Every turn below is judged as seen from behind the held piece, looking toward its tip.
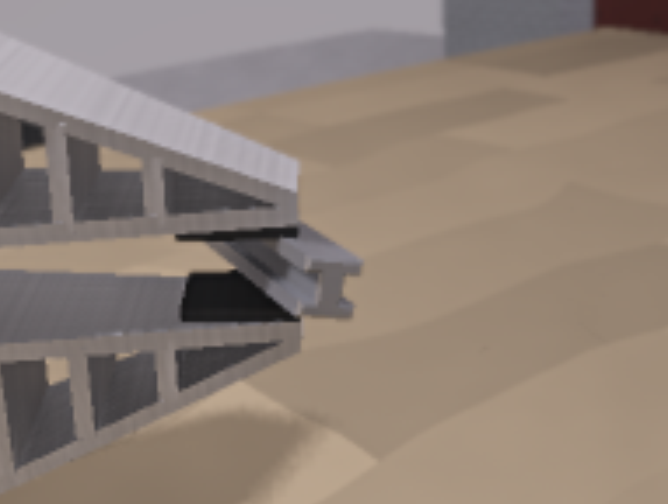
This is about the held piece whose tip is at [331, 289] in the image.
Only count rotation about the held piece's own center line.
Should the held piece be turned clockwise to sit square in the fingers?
yes

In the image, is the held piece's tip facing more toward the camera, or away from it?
toward
